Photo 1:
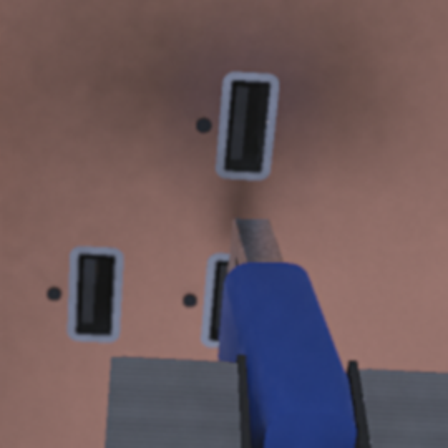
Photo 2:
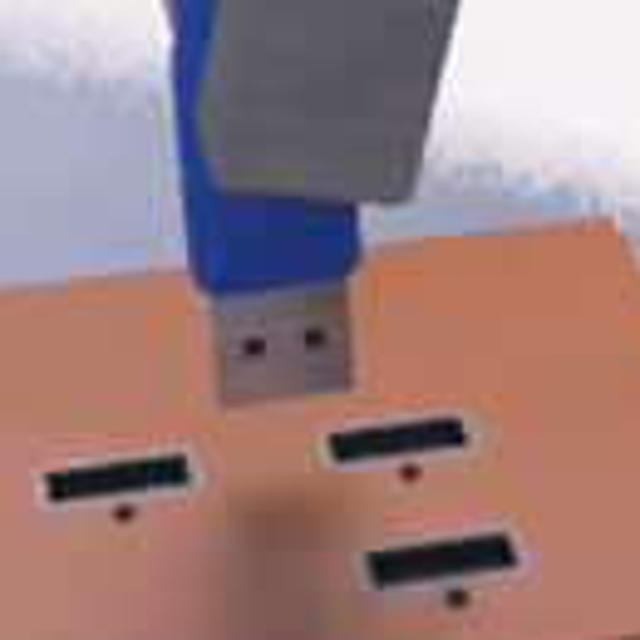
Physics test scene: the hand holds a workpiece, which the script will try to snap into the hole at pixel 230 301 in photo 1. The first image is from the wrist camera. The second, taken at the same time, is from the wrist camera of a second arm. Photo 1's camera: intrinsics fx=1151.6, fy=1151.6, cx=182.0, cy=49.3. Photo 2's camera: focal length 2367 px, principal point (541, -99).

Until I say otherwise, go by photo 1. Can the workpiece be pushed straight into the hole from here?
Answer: Not yet. Tilt the workpiece's rear end 5 degrees left, pivoting on its tip. Shift the workpiece 2.5 mm left and 9.7 mm to the far side. Then push it straight in.
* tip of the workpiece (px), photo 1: (247, 262)
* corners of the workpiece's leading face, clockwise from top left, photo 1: (232, 217), (270, 218), (261, 306), (224, 305)
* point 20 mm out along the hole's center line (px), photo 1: (239, 404)
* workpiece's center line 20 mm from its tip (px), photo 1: (274, 360)
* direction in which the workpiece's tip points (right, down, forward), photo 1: [-0.09, -0.33, 0.94]
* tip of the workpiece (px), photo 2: (284, 388)
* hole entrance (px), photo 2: (398, 440)
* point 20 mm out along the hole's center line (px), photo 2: (399, 246)
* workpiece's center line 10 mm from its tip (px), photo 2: (276, 286)
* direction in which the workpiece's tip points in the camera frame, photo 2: [0.04, 0.95, 0.32]
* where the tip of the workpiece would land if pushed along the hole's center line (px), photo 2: (285, 449)
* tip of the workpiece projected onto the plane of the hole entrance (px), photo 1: (243, 234)
